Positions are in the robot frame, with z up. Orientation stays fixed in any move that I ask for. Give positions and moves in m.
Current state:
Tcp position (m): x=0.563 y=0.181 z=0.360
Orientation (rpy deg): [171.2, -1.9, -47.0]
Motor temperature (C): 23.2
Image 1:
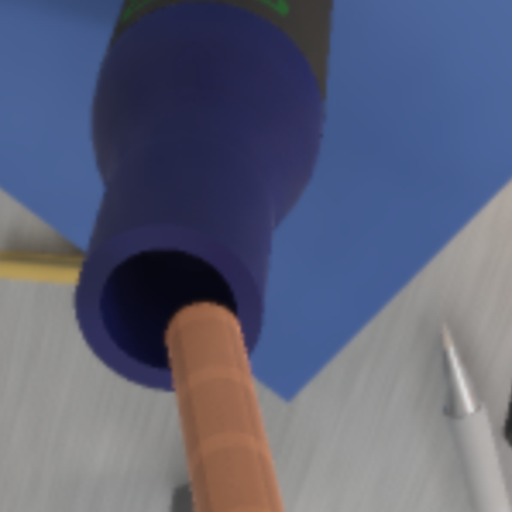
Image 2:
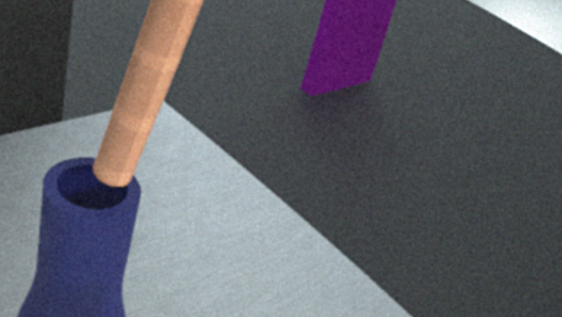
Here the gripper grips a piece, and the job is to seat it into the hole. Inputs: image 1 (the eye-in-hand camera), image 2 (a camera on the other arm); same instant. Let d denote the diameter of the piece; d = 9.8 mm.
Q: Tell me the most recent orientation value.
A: [171.2, -1.9, -47.0]
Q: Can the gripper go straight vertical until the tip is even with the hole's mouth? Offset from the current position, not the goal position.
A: x=0.000 y=0.000 z=-0.007
